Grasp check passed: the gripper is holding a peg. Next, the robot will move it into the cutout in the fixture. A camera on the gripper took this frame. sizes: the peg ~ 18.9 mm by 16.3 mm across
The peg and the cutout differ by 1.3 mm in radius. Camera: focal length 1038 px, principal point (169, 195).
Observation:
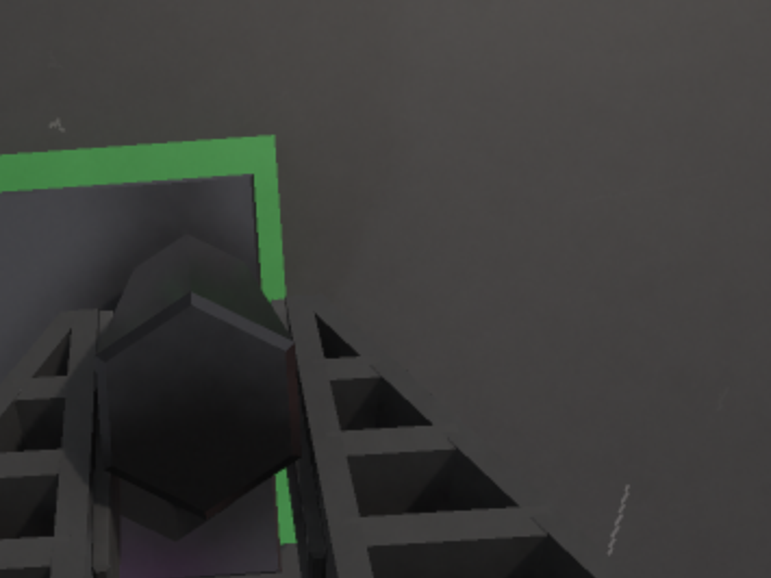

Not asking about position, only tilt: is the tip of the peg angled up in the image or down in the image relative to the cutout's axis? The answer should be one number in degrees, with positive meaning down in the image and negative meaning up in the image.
-1
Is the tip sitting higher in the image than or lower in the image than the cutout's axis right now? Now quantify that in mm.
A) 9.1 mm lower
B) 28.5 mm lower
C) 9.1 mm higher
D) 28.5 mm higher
D
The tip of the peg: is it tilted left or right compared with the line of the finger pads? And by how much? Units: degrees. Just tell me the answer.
0°
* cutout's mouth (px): (171, 472)
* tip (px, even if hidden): (191, 296)
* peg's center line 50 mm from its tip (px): (195, 360)
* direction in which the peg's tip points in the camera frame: [0.01, -0.03, 1.00]
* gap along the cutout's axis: 7.5 mm
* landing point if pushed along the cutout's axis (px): (190, 290)
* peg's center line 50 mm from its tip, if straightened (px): (200, 351)
